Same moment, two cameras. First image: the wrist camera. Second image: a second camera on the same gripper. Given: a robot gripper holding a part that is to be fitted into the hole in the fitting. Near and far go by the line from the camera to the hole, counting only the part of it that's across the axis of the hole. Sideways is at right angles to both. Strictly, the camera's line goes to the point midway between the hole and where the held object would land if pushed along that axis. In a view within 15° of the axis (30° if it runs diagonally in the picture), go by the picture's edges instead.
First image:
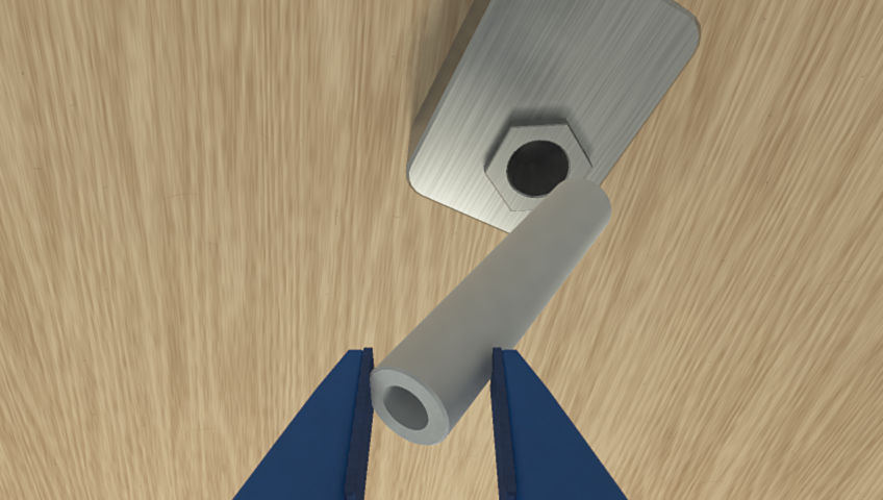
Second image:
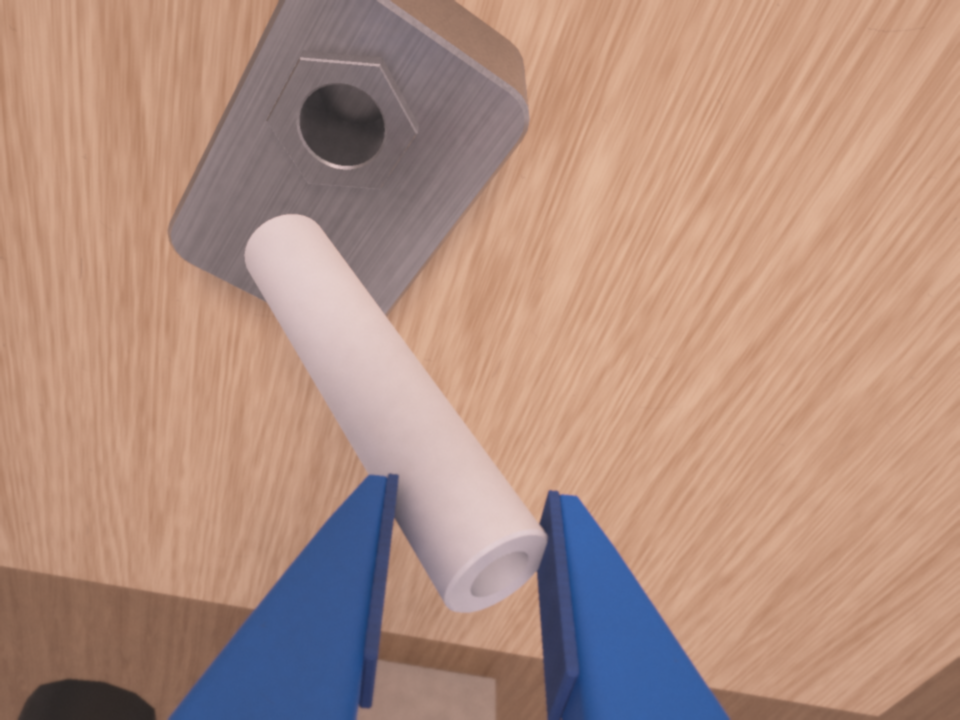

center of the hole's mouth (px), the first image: x=538, y=169
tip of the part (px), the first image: x=580, y=207
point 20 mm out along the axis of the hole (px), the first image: x=546, y=197
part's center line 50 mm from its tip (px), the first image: x=499, y=300
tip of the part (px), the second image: x=285, y=250
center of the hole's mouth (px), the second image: x=341, y=127
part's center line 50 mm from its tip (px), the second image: x=388, y=406
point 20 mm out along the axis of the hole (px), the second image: x=329, y=164
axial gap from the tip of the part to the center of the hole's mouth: 4.29 cm
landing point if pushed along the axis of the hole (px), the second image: x=319, y=160
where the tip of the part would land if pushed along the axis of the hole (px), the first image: x=556, y=144
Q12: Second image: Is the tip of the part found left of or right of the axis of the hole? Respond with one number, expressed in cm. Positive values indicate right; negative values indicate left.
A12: -0.23
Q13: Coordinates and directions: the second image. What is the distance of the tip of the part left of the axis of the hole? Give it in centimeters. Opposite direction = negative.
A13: 0.23
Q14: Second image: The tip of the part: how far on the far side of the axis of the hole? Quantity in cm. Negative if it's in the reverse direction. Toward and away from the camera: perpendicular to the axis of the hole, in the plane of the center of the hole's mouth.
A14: 1.06
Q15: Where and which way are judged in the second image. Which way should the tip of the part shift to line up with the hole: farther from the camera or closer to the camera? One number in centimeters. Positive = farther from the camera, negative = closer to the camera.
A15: -1.06
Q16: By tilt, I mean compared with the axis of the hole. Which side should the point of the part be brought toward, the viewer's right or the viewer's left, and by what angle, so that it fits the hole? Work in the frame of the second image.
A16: The viewer's right, 30°
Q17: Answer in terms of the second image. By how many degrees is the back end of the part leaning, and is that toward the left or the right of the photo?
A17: 30°, toward the right.
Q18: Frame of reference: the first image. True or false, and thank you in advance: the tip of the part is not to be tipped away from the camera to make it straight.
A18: True
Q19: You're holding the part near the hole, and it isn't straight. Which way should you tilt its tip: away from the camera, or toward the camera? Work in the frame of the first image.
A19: toward
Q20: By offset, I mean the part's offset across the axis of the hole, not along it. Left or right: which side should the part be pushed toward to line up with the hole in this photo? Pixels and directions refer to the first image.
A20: left
